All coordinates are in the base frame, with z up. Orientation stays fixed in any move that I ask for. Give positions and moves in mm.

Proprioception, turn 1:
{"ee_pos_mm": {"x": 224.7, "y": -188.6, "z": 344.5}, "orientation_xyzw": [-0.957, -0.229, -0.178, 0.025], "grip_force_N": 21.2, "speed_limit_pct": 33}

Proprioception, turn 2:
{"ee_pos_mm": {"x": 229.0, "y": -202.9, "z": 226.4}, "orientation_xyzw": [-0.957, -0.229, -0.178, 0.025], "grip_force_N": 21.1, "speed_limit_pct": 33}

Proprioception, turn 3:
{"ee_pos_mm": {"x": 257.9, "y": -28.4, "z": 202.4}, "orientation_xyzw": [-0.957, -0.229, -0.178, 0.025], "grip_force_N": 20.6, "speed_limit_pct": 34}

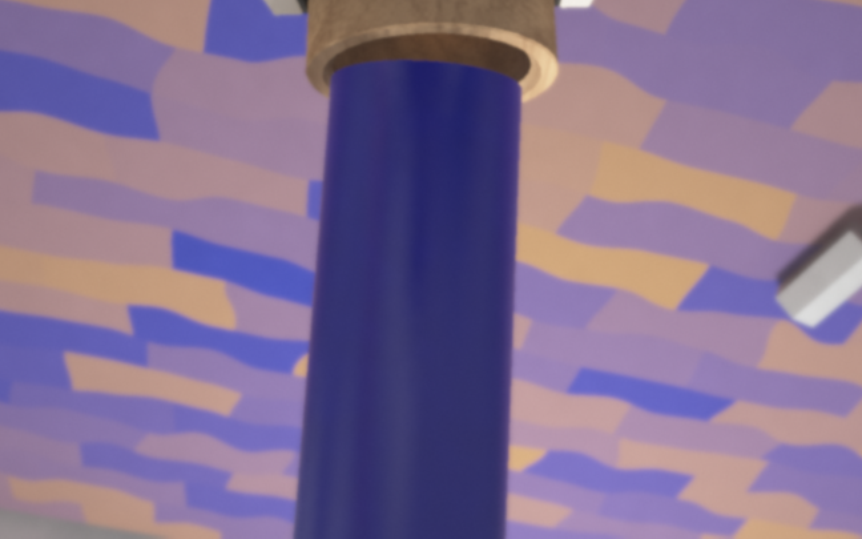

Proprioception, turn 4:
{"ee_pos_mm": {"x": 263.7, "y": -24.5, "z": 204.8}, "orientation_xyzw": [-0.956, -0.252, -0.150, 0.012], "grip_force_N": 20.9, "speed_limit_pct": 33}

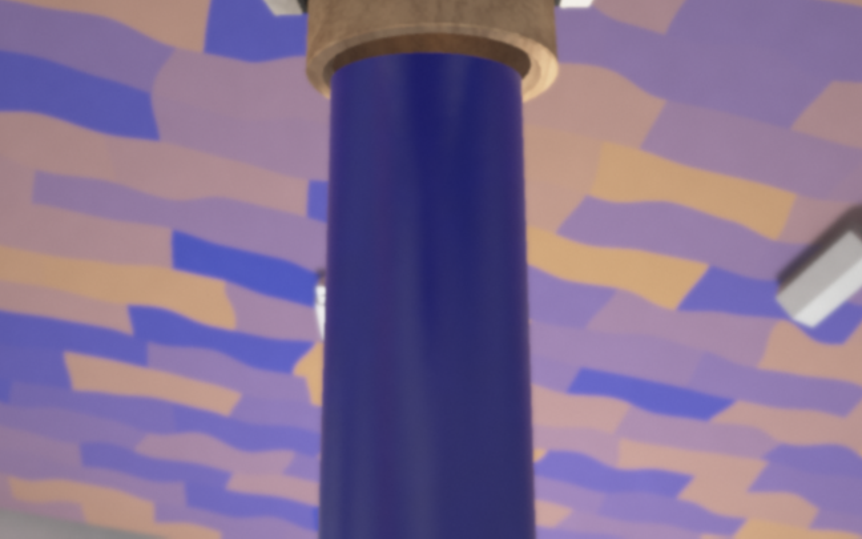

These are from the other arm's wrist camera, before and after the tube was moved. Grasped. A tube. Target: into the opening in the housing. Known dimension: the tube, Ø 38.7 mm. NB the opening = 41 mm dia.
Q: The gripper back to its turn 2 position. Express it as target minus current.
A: {"x": -34.7, "y": -178.4, "z": 21.6}

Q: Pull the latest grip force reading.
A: 20.9 N
